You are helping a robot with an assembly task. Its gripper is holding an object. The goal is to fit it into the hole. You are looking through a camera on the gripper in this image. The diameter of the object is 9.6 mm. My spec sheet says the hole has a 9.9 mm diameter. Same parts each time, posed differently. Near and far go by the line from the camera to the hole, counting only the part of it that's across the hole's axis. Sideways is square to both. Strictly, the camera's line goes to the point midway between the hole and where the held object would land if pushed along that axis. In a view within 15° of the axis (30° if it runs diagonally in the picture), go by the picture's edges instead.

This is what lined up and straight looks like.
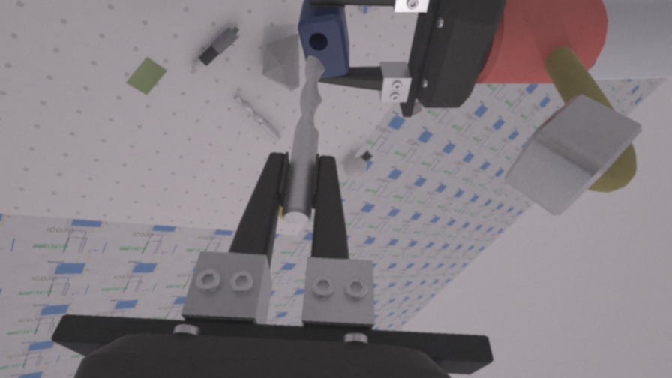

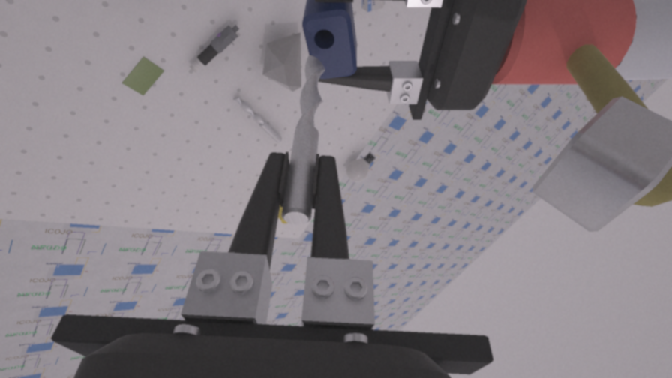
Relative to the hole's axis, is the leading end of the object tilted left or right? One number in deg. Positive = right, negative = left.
0.0
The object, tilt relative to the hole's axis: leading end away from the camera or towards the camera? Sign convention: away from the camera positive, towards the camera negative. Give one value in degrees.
0.0
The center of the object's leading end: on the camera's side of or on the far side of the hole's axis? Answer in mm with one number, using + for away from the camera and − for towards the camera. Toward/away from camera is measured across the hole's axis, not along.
+7.7
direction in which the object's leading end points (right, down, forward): [0.03, -0.78, 0.63]
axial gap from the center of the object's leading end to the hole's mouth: 8.4 mm

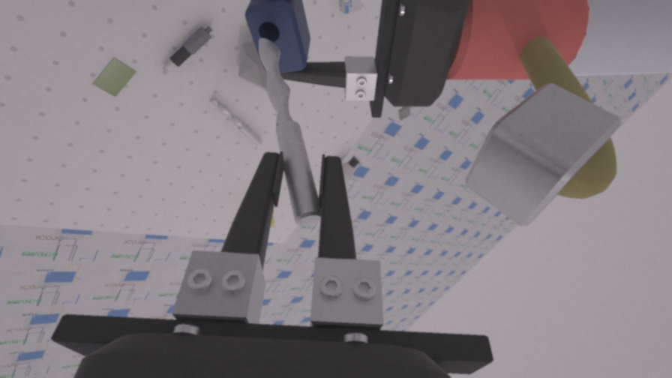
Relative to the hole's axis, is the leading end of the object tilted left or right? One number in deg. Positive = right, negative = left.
-18.8
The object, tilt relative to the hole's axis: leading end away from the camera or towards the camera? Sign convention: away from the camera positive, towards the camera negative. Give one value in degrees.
-2.4
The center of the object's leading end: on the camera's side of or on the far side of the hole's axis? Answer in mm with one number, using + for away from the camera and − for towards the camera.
+1.0
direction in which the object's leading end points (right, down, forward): [-0.25, -0.84, 0.48]
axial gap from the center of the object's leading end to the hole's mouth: 8.7 mm

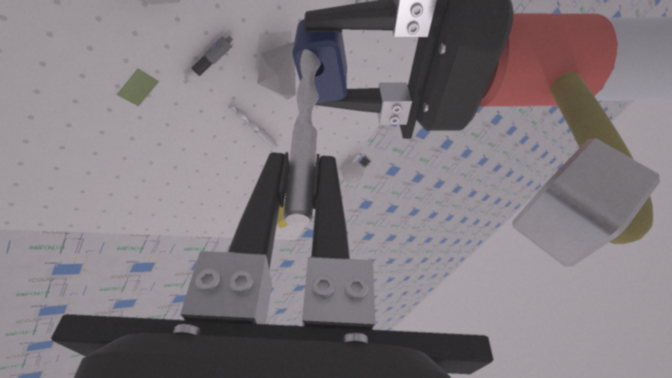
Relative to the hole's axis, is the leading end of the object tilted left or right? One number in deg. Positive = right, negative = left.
-1.2
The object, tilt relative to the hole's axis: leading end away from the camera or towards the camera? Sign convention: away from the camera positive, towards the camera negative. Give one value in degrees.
-1.5
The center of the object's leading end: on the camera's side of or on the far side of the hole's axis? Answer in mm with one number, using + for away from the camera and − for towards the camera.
-6.5
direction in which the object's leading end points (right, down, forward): [0.01, -0.81, 0.59]
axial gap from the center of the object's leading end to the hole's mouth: 0.9 mm

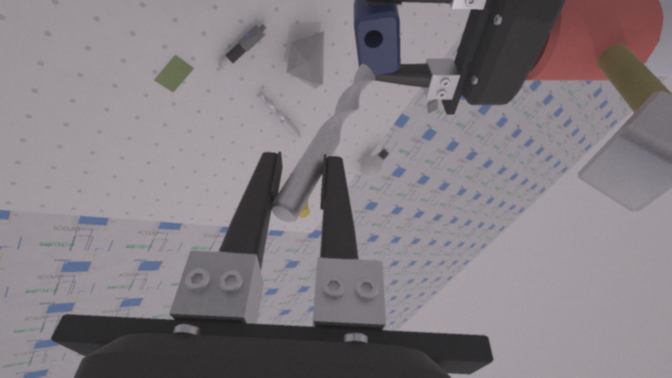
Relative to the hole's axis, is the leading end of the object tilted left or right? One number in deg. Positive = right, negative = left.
+18.7
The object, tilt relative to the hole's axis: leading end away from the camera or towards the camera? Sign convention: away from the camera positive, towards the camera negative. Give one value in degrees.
+4.8
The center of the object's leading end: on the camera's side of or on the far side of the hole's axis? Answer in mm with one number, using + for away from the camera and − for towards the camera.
+2.3
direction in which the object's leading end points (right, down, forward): [0.36, -0.71, 0.61]
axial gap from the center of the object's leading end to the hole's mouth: 25.8 mm

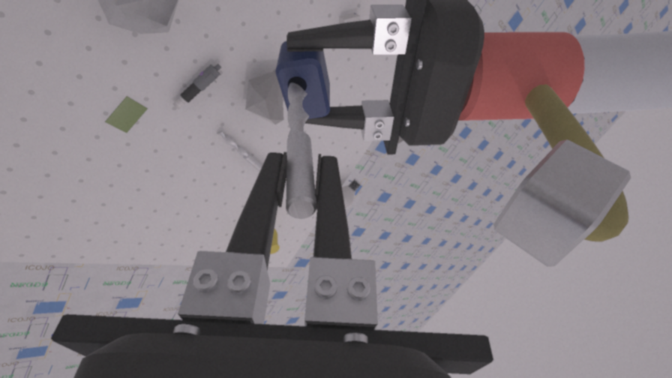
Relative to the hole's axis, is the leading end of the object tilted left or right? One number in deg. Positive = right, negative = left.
-3.5
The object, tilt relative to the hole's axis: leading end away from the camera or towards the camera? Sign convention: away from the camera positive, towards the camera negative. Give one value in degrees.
+8.9
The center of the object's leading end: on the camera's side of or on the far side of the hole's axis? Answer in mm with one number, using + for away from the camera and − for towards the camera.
+1.9
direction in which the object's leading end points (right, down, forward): [-0.10, -0.63, 0.77]
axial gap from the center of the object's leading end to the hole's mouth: 0.9 mm

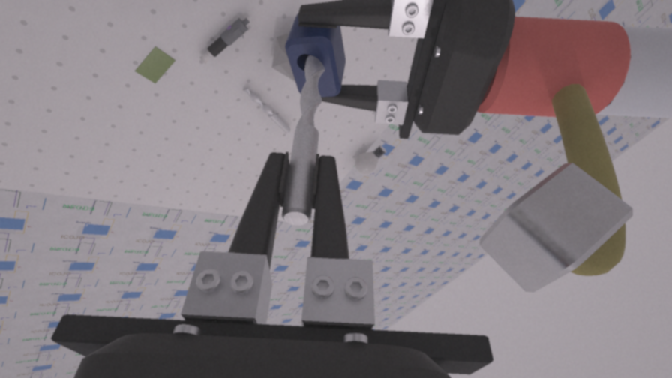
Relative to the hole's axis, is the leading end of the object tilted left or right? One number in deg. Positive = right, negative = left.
-4.2
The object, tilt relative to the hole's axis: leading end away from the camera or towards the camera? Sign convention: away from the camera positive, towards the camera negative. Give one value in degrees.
+5.2
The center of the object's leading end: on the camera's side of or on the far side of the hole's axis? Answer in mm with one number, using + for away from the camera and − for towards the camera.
-2.5
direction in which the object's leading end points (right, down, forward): [0.03, -0.78, 0.63]
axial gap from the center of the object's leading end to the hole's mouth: 0.8 mm

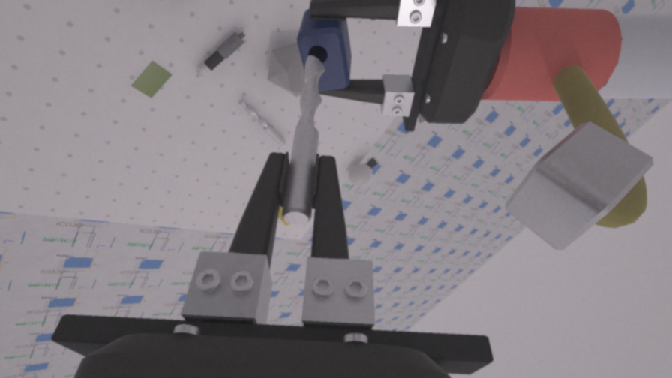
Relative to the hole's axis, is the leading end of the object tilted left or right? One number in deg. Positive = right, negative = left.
-2.2
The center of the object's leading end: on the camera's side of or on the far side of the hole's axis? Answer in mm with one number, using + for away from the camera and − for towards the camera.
-1.5
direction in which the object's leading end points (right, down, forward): [0.03, -0.78, 0.63]
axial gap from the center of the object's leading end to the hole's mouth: 9.6 mm
